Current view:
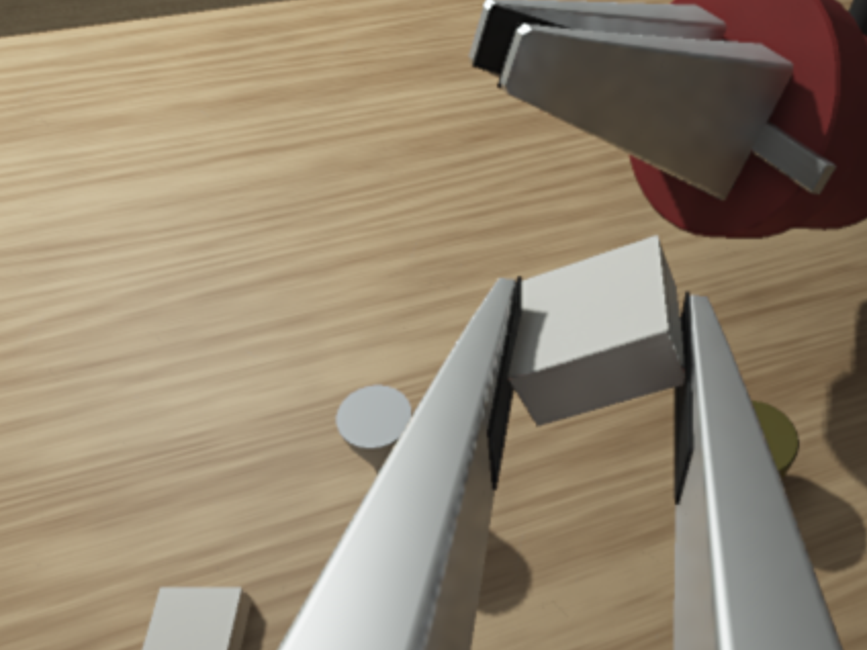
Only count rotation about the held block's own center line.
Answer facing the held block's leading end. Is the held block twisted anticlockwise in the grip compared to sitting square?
no
